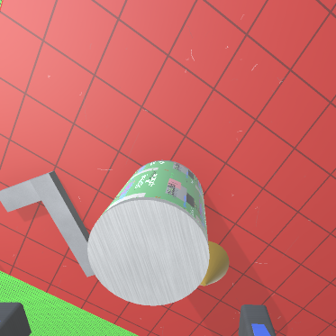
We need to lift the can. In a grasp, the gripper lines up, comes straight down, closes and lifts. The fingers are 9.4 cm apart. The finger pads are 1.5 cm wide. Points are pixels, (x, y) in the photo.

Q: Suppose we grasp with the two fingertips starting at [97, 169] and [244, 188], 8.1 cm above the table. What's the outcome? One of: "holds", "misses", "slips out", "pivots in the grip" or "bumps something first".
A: slips out
